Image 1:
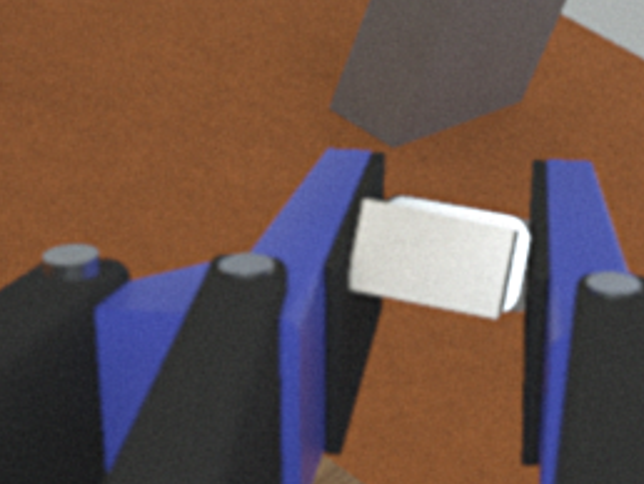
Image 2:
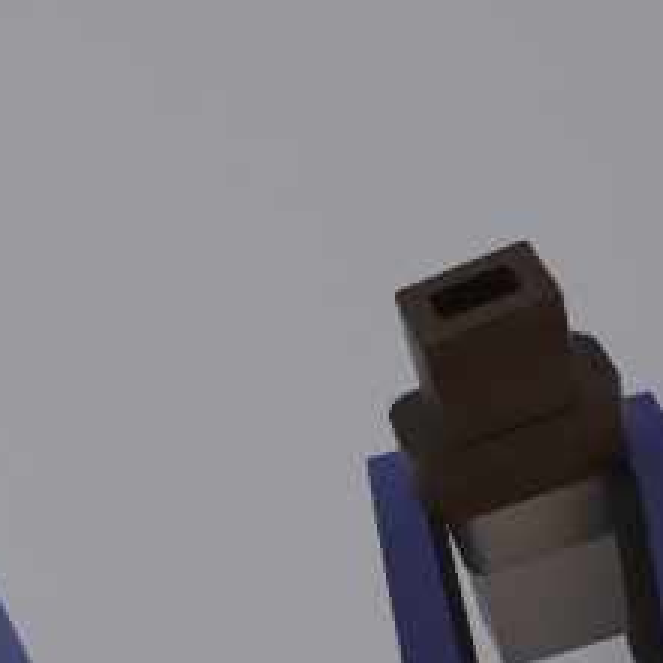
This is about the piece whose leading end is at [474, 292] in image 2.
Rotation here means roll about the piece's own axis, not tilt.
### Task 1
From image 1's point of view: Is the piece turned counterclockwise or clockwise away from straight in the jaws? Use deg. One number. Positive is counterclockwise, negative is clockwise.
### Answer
-8
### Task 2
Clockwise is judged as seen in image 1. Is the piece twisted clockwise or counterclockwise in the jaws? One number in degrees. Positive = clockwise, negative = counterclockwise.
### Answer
+8
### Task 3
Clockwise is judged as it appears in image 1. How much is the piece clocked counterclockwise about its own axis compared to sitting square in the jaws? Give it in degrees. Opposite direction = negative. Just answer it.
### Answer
-8
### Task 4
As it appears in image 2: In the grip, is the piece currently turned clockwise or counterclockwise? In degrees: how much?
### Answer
8° counterclockwise
